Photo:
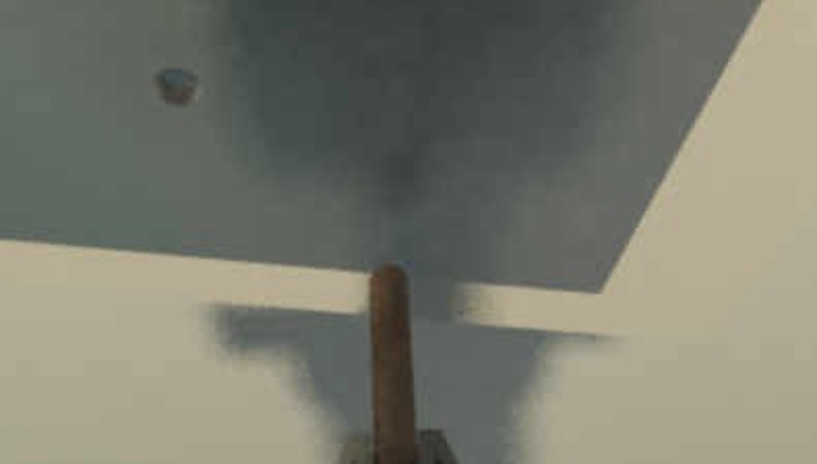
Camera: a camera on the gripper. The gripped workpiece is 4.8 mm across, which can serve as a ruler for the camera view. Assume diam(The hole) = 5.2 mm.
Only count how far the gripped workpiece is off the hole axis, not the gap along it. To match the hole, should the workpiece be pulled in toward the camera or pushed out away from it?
Pulled in

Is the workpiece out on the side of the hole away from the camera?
Yes

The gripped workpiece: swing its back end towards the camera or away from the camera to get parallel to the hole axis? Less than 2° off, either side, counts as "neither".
neither

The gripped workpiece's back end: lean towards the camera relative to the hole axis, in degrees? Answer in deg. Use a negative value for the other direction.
0

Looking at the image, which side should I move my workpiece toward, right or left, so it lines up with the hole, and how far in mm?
Left, 24.8 mm

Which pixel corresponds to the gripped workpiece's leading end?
[388, 268]

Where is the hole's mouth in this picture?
[177, 87]

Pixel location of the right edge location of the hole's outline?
[201, 88]

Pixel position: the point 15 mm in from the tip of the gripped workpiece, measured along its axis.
[392, 369]

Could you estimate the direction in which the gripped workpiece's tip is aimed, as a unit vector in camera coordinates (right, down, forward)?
[-0.03, -0.81, 0.58]

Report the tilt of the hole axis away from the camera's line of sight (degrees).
42

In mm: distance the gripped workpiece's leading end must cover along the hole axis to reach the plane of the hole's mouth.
6.3 mm

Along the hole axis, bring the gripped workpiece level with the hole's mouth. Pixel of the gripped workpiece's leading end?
[386, 229]

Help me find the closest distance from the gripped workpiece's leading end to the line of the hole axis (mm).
33.1
